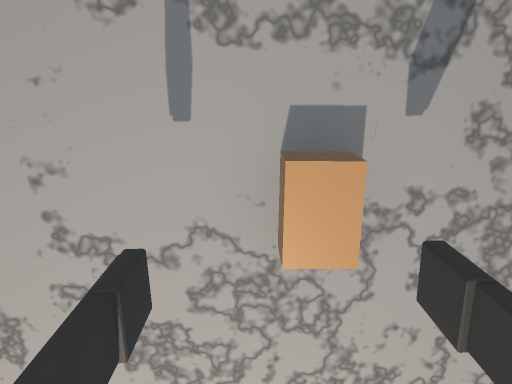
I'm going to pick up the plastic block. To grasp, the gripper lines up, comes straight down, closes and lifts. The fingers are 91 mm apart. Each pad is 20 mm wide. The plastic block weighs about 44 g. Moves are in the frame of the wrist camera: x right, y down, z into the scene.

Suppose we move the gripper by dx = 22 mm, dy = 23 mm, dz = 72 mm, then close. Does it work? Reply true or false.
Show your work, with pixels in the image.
Open fingertips: (230, 289) and (400, 284)
Their height above the table: 8 mm
Way in: clear.
Between the pads: nothing. They close 10 mm to the side of it.
Answer: false

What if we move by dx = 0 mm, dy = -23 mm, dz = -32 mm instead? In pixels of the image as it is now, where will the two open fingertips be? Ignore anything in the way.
(110, 219) and (477, 209)

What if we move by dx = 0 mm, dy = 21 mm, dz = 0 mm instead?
(149, 341) and (418, 333)

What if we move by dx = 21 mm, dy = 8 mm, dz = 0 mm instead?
(212, 303) and (480, 295)

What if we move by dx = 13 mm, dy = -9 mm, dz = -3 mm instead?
(187, 255) and (462, 247)
